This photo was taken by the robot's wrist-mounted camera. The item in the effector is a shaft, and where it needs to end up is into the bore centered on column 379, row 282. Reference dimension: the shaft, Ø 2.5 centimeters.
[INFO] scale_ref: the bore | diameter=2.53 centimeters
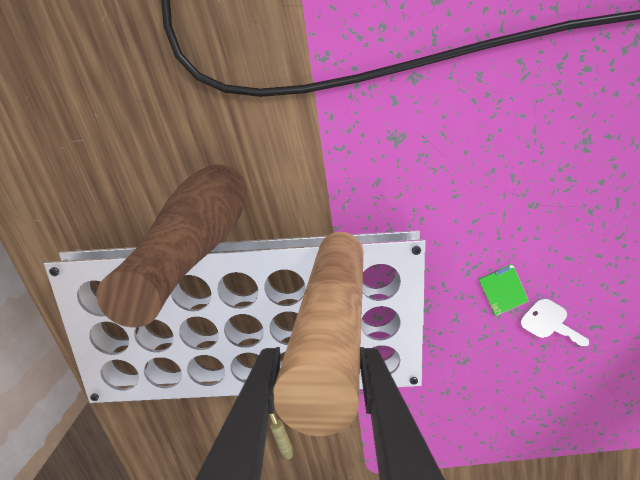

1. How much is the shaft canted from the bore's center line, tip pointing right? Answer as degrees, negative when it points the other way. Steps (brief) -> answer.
Tip at (341, 253)
50 mm back along its center line: (334, 293)
If it were straight, that would be at (346, 297)
The difference has a component of 10.8 px left
At about 2.25 px/mm, that's 10.8 / 2.25 = 4.8 mm
Its back end leans asin(4.8 / 50) = 6° that way, so its tip points right
Answer: 6
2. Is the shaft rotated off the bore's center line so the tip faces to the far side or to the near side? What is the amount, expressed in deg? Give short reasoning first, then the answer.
Tip at (341, 253)
50 mm back along its center line: (334, 293)
If it were straight, that would be at (346, 297)
The difference has a component of 6.3 px to the near side
At about 2.0 px/mm, that's 6.3 / 2.0 = 3.2 mm
Its back end leans asin(3.2 / 50) = 4° that way, so its tip points to the far side
Answer: Far side, 4°
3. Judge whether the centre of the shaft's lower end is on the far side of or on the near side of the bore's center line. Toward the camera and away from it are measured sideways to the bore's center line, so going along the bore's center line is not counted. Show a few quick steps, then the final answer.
Tip at (341, 253), bore at (379, 282)
Gap along the axis ≈ 15.3 mm
Pushed straight in, it lands at (339, 242)
Its miss has a component of 46.9 px to the near side
Scale that way ≈ 1.52 px/mm
Offset = 46.9 / 1.52 = 30.9 mm
Answer: Near side
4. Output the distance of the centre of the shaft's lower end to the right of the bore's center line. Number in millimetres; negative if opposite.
-18.5
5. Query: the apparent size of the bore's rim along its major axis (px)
42 px
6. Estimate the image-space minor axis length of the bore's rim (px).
37 px
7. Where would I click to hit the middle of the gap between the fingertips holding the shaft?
(319, 354)
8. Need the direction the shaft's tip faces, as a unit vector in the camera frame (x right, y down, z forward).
[0.11, -0.32, 0.94]
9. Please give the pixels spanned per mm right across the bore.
1.7
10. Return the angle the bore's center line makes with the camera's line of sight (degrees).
28°
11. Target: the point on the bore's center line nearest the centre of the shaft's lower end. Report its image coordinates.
(383, 294)
